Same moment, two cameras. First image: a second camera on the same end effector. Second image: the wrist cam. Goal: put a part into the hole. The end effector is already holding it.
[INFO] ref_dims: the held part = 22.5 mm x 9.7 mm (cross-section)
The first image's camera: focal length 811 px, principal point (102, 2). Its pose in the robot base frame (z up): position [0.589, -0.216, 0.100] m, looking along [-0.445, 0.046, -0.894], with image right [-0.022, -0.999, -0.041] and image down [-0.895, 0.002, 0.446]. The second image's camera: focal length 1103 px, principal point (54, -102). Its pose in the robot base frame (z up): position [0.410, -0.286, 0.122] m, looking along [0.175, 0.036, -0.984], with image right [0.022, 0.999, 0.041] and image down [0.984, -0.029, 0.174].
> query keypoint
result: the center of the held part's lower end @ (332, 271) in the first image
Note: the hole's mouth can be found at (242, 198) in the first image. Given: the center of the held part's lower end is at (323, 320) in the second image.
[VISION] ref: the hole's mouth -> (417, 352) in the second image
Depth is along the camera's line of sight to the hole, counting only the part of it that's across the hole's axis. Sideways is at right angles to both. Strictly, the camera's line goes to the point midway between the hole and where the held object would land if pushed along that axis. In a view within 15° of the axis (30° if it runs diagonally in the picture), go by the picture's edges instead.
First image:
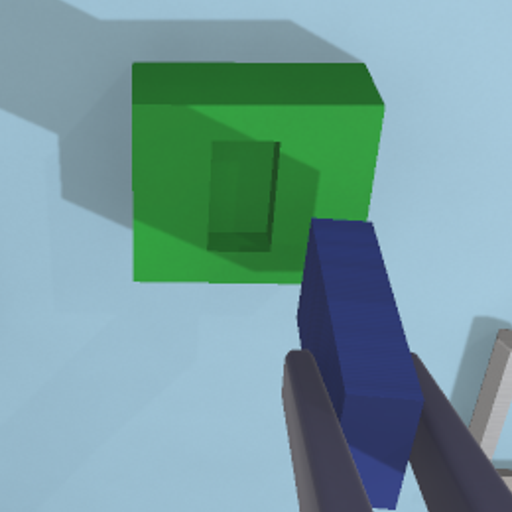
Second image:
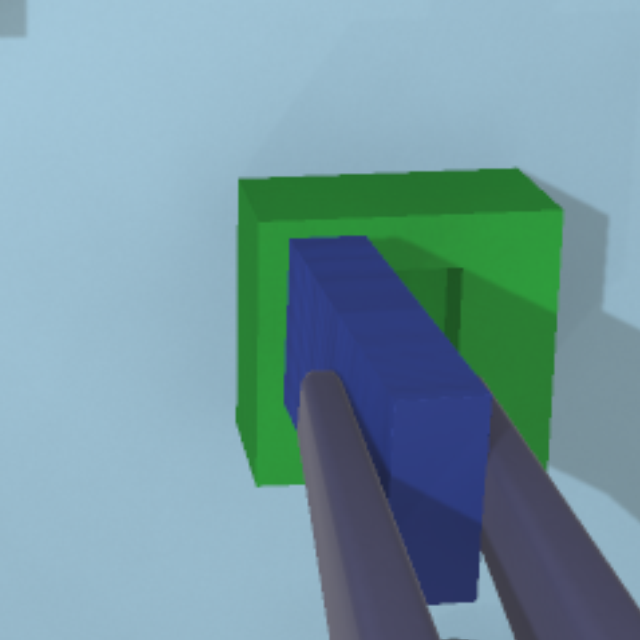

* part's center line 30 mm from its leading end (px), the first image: (367, 436)
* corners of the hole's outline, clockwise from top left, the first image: (212, 140), (280, 141), (270, 252), (206, 251)
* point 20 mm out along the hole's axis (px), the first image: (257, 287)
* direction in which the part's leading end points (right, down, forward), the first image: [0.09, -0.45, 0.89]
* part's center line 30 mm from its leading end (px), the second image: (425, 484)
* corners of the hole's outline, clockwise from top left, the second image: (378, 271), (462, 267), (455, 431), (373, 434)
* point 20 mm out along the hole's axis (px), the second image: (480, 451)
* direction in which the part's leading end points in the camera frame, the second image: [-0.09, -0.17, 0.98]
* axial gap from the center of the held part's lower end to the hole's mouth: 0.0069 m
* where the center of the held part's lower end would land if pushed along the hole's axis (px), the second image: (309, 291)
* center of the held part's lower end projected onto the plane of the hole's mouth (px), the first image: (324, 242)

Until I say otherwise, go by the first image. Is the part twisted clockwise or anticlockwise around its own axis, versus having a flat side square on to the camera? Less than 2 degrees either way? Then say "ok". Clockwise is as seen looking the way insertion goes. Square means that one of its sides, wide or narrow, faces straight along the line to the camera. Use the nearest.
clockwise

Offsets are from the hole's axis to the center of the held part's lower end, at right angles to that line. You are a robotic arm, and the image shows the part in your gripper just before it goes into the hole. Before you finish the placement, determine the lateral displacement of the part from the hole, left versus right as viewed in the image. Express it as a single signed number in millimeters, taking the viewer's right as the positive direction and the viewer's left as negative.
+12.0 mm

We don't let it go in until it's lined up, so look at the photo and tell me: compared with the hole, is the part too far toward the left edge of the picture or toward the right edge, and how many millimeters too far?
Toward the right edge, 12.0 mm

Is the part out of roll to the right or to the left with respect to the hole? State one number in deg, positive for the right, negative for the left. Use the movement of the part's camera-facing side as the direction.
1

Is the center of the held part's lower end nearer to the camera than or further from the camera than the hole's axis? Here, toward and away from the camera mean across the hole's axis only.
further

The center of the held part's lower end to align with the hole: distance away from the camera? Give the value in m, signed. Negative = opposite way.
-0.0129

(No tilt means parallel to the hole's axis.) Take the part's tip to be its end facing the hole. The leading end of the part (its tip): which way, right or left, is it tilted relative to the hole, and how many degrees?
Right, 3°

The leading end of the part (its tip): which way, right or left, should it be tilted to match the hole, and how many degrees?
Left, 3°

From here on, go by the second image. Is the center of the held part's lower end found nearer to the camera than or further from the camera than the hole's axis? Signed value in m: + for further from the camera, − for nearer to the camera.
-0.0155

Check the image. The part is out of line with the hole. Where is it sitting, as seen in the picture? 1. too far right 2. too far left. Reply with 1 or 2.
2
